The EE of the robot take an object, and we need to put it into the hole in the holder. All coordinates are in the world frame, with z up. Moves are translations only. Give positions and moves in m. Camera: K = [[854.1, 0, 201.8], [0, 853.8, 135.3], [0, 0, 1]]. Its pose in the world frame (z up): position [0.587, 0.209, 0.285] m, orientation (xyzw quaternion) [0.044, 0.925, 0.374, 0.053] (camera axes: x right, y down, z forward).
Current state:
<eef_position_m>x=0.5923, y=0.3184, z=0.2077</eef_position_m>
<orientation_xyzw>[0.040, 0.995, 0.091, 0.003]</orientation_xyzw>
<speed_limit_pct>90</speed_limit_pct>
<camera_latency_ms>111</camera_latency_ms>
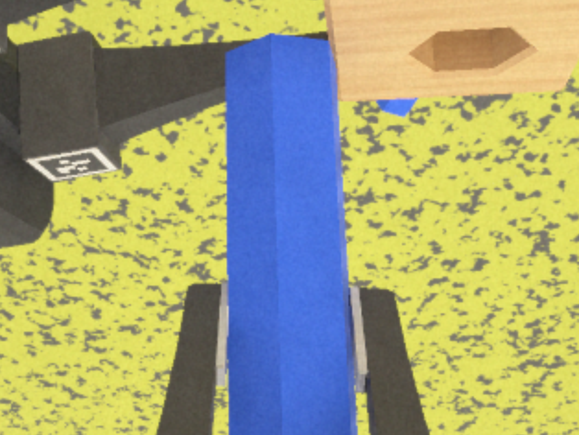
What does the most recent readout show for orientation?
[0.040, 0.995, 0.091, 0.003]
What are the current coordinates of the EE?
x=0.5923, y=0.3184, z=0.2077
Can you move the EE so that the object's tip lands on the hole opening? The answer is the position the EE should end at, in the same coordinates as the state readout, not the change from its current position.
x=0.5612, y=0.3209, z=0.2060
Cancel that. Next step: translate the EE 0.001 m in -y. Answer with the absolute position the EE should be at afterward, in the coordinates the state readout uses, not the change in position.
x=0.5923, y=0.3174, z=0.2077
